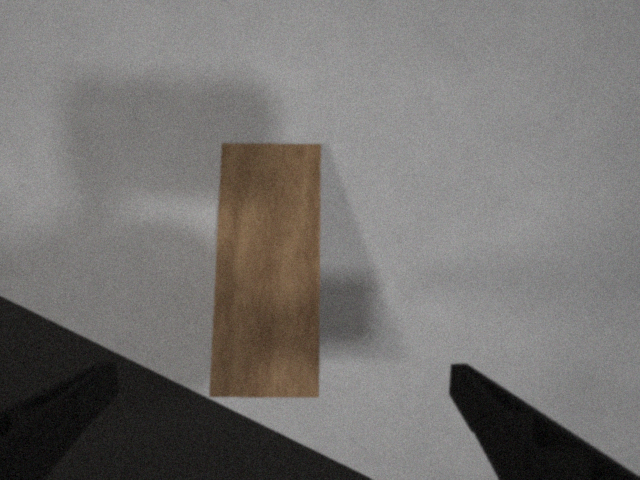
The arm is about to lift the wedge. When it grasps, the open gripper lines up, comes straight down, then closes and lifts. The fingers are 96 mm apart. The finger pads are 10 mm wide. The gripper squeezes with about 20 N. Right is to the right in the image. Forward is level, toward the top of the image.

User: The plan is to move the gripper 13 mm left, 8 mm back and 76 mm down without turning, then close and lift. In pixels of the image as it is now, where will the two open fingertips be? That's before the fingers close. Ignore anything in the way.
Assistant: (170, 315) and (371, 316)

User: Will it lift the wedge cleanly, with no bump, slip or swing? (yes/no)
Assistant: yes

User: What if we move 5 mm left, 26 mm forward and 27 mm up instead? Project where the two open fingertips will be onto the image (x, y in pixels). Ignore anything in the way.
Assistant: (22, 324) and (471, 327)

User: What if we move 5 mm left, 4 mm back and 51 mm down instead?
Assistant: (166, 326) and (397, 327)

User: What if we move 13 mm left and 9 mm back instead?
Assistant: (76, 405) and (403, 406)

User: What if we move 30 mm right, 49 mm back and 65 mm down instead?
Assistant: (258, 407) and (463, 408)

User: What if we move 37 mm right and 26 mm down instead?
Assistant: (259, 341) and (530, 342)

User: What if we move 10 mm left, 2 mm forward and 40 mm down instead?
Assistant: (141, 321) and (389, 323)
